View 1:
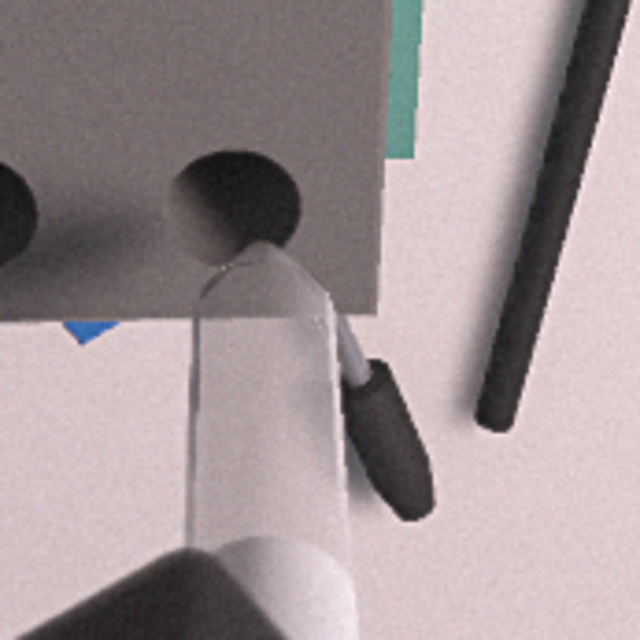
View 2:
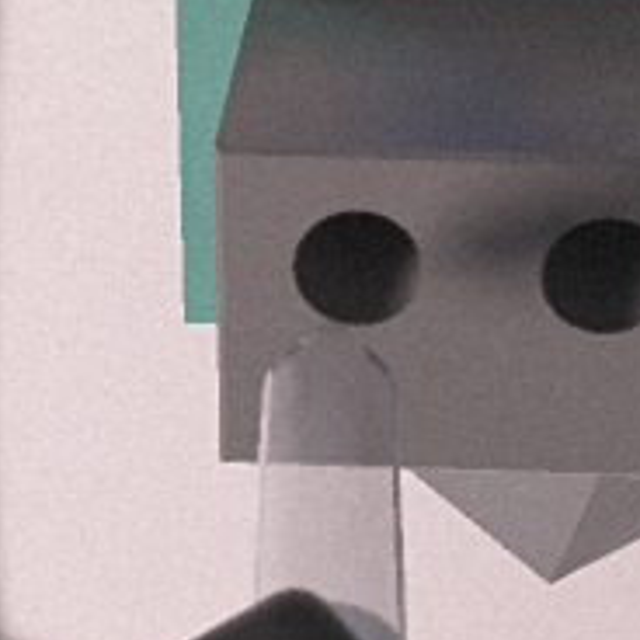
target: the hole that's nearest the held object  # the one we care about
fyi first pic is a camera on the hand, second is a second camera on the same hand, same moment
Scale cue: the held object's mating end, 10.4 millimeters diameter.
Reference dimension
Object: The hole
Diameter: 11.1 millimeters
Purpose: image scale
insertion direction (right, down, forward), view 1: [-0.04, -0.50, 0.86]
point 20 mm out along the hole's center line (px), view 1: [245, 352]
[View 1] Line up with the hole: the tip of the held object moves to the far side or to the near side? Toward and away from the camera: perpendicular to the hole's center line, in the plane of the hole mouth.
far side
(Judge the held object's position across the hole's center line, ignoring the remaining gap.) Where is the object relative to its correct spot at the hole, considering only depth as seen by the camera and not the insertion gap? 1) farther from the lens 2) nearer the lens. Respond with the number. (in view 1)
2
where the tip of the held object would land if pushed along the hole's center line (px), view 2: [336, 282]
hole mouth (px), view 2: [357, 268]
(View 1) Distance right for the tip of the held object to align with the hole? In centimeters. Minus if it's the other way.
-0.19
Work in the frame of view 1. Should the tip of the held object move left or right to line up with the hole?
left
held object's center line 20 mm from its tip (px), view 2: [329, 475]
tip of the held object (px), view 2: [330, 334]
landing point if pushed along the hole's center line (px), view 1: [255, 194]
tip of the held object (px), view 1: [261, 256]
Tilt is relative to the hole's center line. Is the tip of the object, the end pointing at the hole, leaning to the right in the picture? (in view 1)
Yes
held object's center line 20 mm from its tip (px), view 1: [264, 404]
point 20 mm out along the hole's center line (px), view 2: [346, 388]
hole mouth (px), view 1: [232, 209]
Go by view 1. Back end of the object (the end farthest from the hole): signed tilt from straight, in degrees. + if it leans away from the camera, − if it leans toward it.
-2°
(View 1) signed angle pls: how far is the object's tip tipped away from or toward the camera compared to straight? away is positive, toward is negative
+2°
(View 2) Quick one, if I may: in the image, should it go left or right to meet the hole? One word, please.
right
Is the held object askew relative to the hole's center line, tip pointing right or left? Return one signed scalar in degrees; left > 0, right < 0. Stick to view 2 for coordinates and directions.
+3
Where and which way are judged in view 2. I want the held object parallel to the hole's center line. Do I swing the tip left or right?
right
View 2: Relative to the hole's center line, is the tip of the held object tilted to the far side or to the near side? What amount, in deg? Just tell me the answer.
2° to the near side
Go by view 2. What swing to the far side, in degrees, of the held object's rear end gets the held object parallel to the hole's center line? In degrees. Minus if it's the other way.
-2
